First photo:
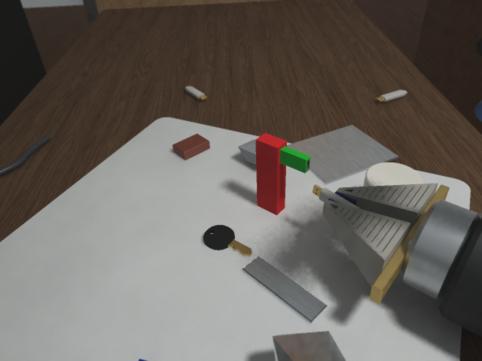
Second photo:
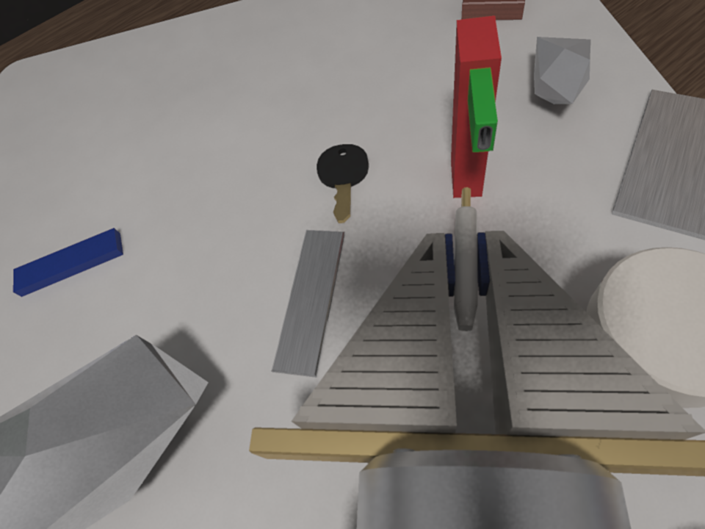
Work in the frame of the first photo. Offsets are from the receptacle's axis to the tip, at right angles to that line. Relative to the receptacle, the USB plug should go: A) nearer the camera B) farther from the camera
A
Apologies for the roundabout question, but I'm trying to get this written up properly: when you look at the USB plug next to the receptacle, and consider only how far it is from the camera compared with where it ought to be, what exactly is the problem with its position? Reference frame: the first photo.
It's too far from the camera
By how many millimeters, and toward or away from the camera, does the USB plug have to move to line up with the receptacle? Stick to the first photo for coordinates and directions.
5.3 mm toward the camera.
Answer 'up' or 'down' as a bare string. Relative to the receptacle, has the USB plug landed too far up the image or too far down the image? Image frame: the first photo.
down
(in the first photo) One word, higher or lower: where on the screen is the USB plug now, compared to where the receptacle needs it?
lower
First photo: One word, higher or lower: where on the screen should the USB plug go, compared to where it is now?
higher
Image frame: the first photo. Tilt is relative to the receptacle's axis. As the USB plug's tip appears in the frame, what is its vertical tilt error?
Tip tilted up
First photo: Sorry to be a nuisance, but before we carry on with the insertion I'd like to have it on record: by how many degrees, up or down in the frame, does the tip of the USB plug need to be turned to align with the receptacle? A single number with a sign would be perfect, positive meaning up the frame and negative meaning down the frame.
-7°
